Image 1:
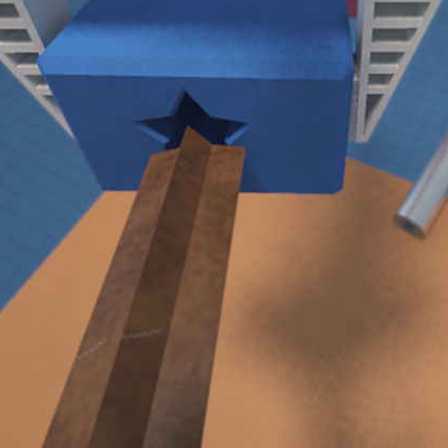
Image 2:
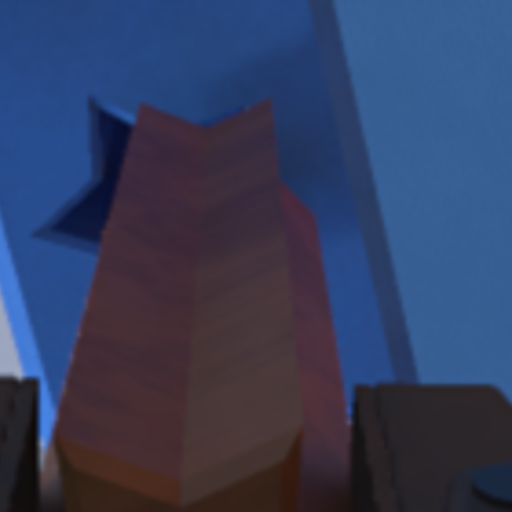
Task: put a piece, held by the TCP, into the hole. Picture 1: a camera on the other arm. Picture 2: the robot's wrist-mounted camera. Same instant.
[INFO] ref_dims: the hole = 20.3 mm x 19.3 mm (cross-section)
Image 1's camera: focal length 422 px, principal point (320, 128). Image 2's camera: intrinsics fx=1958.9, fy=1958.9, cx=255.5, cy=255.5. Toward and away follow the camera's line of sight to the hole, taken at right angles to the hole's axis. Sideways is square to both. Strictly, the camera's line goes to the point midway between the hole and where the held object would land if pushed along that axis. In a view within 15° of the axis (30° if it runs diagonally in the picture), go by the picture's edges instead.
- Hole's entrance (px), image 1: (194, 137)
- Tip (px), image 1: (203, 158)
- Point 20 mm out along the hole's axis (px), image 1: (168, 222)
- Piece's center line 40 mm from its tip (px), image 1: (149, 377)
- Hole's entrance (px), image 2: (160, 205)
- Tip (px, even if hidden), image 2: (209, 185)
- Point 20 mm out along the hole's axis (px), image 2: (153, 267)
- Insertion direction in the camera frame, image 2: [-0.02, -0.28, 0.96]
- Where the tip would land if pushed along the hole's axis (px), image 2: (209, 182)
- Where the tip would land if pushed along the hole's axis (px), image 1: (204, 154)
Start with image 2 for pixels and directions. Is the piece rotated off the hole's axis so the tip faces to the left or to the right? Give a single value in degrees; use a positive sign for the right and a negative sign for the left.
0
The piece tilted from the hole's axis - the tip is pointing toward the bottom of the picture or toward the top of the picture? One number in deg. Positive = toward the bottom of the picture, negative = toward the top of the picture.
1
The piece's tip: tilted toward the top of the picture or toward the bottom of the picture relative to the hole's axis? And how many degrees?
Down, 1°
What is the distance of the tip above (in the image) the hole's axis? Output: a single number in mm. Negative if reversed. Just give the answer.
2
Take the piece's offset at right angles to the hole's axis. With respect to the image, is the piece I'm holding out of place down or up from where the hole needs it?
up
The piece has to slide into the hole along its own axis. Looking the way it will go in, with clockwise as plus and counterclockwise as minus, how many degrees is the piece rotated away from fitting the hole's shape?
-7°
